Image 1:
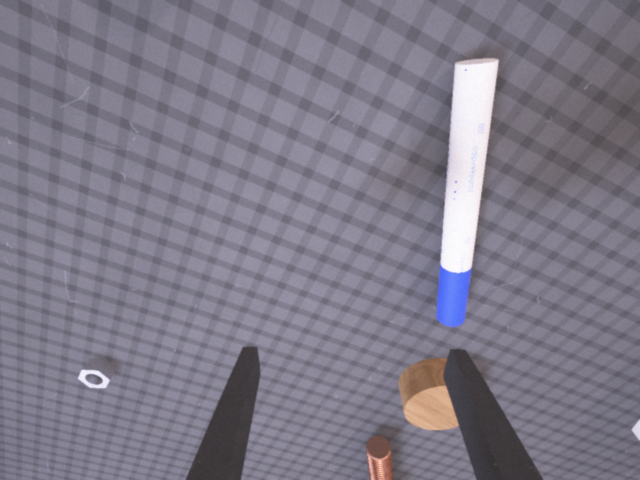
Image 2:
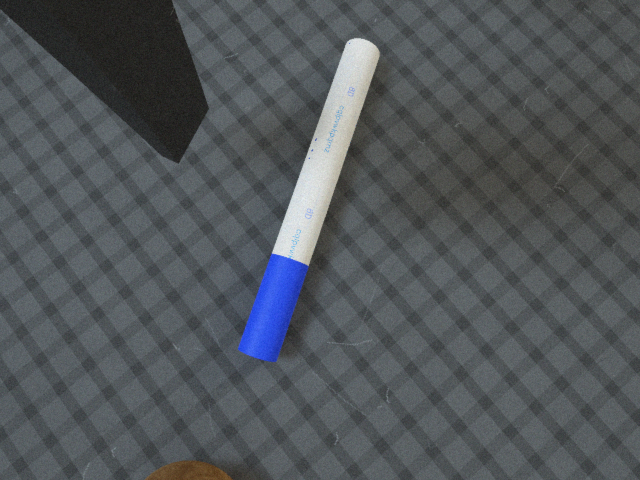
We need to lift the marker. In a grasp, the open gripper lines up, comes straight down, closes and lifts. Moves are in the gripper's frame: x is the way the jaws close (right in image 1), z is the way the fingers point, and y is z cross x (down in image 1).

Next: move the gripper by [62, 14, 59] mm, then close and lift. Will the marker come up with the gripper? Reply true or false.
false
